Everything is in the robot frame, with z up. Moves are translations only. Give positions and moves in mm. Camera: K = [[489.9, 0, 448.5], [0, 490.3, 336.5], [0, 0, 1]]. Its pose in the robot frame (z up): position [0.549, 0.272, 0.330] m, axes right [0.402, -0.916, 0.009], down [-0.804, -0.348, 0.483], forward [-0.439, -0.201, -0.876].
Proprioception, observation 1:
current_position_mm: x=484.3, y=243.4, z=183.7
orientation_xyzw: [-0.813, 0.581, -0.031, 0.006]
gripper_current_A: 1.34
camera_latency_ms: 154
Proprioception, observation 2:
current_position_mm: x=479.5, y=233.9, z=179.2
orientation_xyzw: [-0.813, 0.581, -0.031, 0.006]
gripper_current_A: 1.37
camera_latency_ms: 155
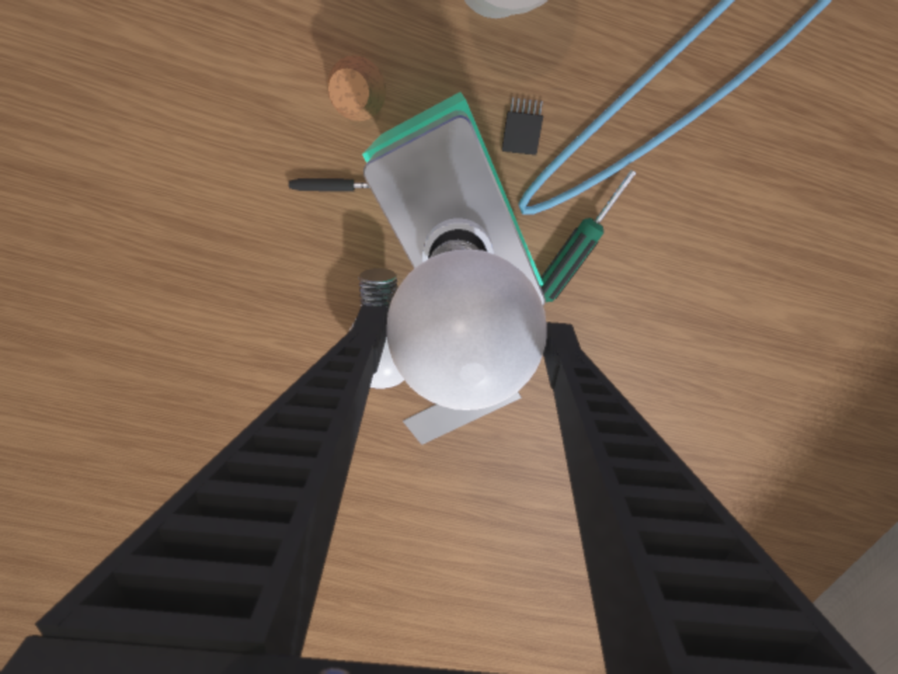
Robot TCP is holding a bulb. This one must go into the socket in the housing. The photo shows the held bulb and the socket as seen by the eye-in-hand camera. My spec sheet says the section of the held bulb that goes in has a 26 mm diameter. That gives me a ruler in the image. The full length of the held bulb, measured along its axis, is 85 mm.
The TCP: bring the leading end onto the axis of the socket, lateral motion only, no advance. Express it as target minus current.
x=0.9, y=-0.5, z=0.0
